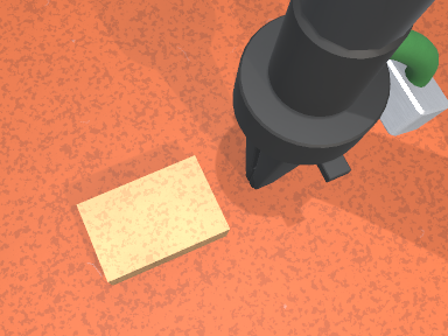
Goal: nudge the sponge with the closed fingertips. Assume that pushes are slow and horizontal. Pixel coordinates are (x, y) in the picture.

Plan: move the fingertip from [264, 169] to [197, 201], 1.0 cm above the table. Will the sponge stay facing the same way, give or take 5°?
Yes.
